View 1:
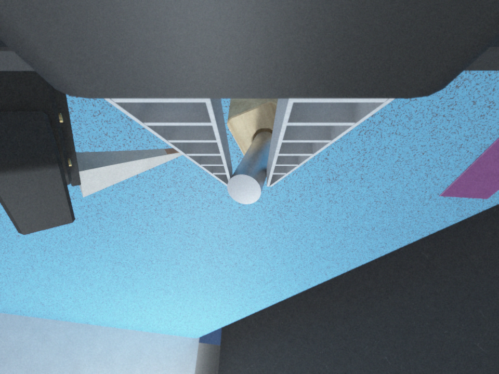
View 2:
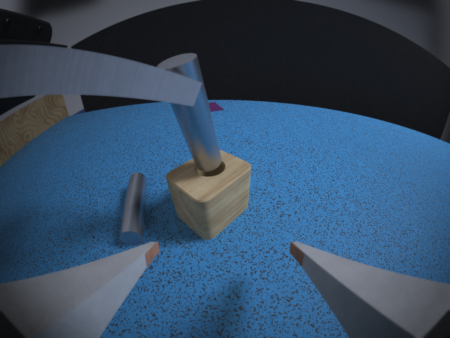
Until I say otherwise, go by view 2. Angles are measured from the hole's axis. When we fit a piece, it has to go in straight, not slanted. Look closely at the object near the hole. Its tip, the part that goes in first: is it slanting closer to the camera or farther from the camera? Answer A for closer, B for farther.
B

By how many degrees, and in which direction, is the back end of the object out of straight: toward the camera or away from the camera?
16°, toward the camera

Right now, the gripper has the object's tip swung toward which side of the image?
Right
